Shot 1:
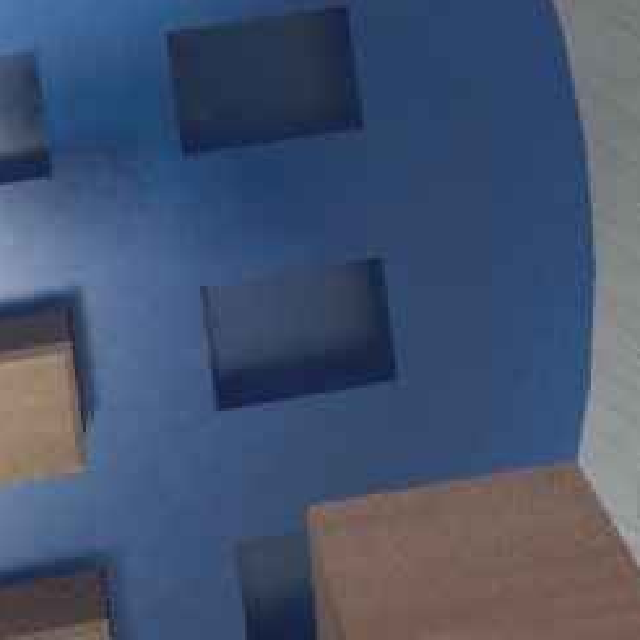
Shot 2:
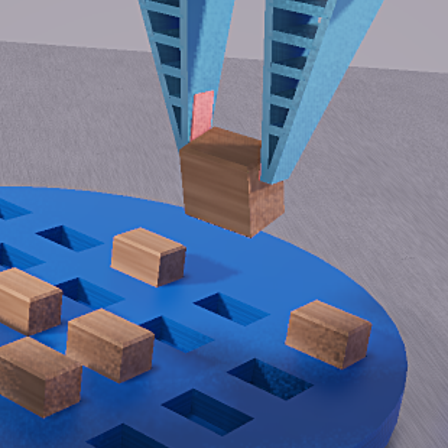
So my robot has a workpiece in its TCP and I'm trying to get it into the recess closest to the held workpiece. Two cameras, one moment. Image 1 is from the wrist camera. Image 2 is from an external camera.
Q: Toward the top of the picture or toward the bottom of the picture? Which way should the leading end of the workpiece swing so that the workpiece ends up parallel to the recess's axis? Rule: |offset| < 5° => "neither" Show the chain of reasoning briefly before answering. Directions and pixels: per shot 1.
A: Leading end at (443, 552)
10 mm back along its center line: (479, 637)
If it were straight, that would be at (479, 606)
The difference has a component of 33.4 px toward the bottom of the picture
At about 12.41 px/mm, that's 33.4 / 12.41 = 2.7 mm
Its rear end leans asin(2.7 / 10) = 16° that way, so its leading end points toward the top of the picture
So: Down
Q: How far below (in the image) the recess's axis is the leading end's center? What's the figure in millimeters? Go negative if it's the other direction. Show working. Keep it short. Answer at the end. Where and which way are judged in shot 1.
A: Leading end at (443, 552), recess at (299, 333)
Gap along the axis ≈ 65.4 mm
Pushed straight in, it lands at (299, 333)
Its miss has a component of 0.2 px toward the top of the picture
Scale that way ≈ 7.55 px/mm
Offset = 0.2 / 7.55 = 0.0 mm
So: 0.0
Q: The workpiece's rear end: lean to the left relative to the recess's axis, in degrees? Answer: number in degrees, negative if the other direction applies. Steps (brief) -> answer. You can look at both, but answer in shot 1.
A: Leading end at (443, 552)
10 mm back along its center line: (479, 637)
If it were straight, that would be at (479, 606)
The difference has a component of 1.4 px to the right
At about 11.85 px/mm, that's 1.4 / 11.85 = 0.1 mm
Its rear end leans asin(0.1 / 10) = 1° that way, so its leading end points to the left
So: -1
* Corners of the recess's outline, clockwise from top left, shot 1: (199, 286), (381, 256), (398, 380), (216, 412)
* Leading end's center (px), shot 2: (234, 216)
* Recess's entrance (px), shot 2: (207, 411)
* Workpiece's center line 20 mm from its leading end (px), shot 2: (230, 154)
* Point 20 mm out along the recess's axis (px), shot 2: (215, 355)
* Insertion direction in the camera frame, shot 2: [-0.11, 0.89, 0.44]
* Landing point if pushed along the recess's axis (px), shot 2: (207, 411)
